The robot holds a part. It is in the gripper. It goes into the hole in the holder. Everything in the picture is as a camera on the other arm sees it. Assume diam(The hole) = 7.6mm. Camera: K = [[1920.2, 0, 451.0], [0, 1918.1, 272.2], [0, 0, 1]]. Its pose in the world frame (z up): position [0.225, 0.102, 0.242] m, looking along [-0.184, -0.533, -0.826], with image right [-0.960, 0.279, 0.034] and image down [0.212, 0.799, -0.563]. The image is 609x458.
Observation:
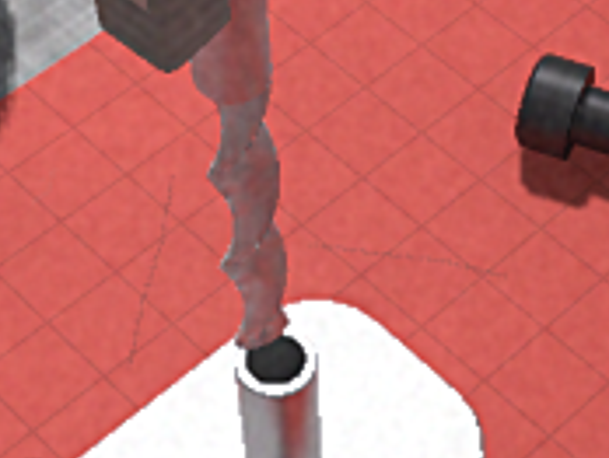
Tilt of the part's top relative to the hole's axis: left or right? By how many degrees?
Left, 1°
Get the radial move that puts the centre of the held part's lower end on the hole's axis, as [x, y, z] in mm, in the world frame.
[-1.6, -1.3, 0.0]
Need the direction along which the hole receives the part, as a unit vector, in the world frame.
[0.00, 0.00, -1.00]
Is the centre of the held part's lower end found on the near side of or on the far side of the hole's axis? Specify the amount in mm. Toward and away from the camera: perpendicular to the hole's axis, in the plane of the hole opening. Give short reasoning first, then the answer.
Bottom at [261, 332], hole at [275, 359]
Gap along the axis ≈ 8.5 mm
Pushed straight in, it lands at [264, 371]
Its miss has a component of 11.0 px to the near side
Scale that way ≈ 7.29 px/mm
Offset = 11.0 / 7.29 = 1.5 mm
So: Near side, 1.5 mm
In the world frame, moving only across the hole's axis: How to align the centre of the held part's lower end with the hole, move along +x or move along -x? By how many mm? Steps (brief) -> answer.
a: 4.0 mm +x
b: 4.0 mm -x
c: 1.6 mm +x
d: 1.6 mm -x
Move right ≈ 1.4 mm, along [-0.99, 0.16, 0.00]
Move to the far side ≈ 1.5 mm, along [-0.16, -0.99, 0.00]
x: 1.4 × -0.99 + 1.5 × -0.16 = -1.6 mm
So: d
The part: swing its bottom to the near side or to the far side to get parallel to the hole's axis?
Near side
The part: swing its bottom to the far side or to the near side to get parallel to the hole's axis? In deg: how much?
Near side, 5°
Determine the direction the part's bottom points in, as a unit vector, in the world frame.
[-0.02, -0.09, -1.00]
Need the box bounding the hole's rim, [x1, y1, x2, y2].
[243, 332, 307, 387]
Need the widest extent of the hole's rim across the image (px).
65 px
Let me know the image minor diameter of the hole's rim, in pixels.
55 px
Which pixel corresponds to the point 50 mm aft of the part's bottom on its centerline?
[232, 78]
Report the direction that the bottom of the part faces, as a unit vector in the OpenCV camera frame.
[-0.04, 0.48, 0.87]
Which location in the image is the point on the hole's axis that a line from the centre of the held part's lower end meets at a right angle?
[272, 319]
